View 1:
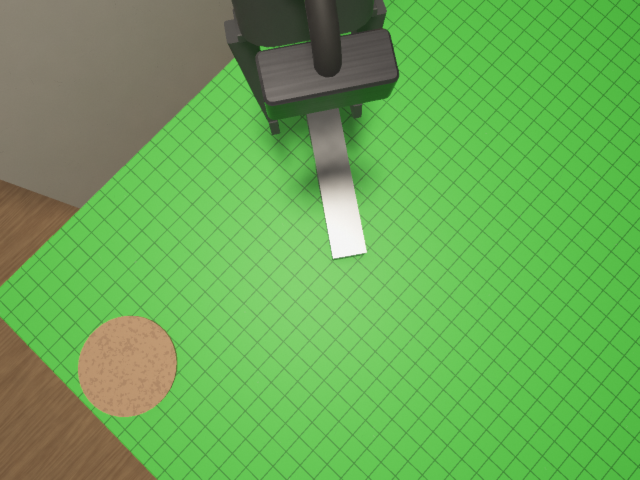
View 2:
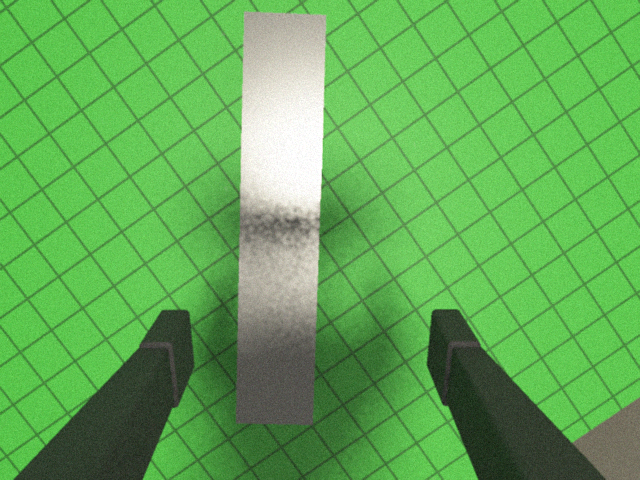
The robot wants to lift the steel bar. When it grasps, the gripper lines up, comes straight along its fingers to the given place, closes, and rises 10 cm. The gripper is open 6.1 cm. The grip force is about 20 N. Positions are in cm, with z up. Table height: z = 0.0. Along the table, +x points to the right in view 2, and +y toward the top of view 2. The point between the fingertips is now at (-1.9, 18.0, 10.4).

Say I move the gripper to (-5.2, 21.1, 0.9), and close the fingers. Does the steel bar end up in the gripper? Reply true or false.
false

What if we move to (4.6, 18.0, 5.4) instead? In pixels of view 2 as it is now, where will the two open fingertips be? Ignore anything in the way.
(404, 298) and (568, 298)

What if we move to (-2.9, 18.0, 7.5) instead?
(184, 312) and (374, 312)

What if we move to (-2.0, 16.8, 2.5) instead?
(239, 312) and (380, 312)

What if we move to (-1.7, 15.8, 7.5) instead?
(224, 377) and (412, 376)

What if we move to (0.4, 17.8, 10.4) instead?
(282, 343) and (516, 342)

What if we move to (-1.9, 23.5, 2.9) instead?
(236, 152) and (384, 153)

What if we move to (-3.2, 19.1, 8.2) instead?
(166, 282) and (367, 282)
